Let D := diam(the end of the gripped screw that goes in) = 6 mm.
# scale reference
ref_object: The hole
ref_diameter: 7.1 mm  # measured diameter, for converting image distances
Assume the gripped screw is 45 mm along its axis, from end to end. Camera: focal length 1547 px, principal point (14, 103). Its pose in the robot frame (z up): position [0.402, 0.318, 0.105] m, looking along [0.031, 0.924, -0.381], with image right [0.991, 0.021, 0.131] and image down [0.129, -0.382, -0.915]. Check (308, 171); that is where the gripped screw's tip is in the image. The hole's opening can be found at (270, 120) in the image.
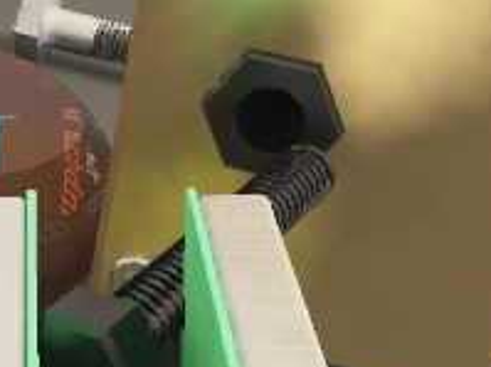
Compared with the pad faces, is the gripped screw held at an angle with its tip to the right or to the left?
right

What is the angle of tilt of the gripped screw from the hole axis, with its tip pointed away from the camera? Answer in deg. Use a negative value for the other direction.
-6

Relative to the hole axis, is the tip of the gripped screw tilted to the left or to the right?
right

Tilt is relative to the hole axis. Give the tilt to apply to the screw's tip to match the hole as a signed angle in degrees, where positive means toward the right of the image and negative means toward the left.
-15°

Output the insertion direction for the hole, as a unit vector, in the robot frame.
[0.28, 0.96, 0.00]

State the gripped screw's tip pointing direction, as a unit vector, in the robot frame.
[0.52, 0.85, 0.06]

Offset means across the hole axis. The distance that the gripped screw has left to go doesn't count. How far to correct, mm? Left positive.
5.3 mm

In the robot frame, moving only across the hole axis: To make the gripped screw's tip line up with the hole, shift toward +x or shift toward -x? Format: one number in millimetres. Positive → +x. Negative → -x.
-4.8

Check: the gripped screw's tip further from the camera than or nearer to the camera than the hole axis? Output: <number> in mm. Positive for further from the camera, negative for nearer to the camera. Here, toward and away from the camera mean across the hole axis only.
1.8

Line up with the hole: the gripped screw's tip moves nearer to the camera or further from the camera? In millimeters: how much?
1.8 mm nearer

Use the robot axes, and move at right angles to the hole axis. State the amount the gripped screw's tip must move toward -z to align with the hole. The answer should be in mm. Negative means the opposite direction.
-2.5
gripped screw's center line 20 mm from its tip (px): (217, 250)
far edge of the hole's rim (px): (258, 150)
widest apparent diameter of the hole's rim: 71 px
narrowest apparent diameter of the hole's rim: 65 px

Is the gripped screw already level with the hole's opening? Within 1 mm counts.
no
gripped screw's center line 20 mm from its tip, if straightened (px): (278, 257)
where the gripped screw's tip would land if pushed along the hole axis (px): (314, 154)
